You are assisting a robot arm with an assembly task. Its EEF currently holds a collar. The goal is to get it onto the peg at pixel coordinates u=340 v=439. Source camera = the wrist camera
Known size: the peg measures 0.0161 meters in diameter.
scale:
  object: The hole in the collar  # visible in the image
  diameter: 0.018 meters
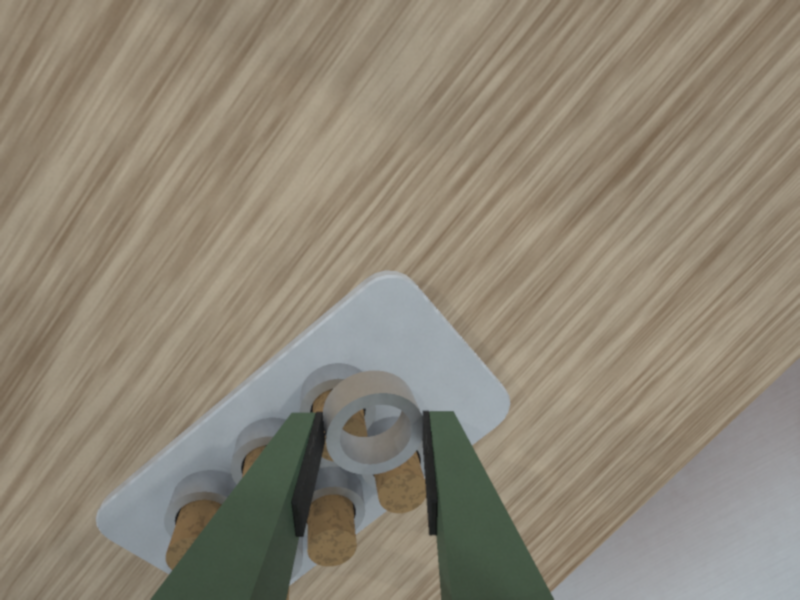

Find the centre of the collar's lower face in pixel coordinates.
(369, 409)
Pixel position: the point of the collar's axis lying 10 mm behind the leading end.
(375, 433)
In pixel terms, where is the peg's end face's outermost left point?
(313, 444)
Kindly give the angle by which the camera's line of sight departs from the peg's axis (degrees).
37.2
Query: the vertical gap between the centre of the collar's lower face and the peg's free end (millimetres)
10.0
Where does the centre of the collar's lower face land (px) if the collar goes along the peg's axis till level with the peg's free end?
(365, 389)
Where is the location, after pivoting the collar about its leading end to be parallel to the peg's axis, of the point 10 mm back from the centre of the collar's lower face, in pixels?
(373, 432)
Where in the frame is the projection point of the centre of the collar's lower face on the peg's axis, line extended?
(342, 462)
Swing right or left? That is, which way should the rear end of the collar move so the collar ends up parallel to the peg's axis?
Left
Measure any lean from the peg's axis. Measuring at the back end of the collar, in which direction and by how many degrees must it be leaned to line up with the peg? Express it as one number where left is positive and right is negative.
+3.0°
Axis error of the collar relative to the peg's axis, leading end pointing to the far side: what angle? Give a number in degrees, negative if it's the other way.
-2.6
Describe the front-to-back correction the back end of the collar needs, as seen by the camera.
Leaning toward the camera
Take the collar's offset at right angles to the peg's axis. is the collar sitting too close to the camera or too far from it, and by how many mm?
too close to the camera, 15.5 mm
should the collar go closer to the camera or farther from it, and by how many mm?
farther from the camera, 15.5 mm
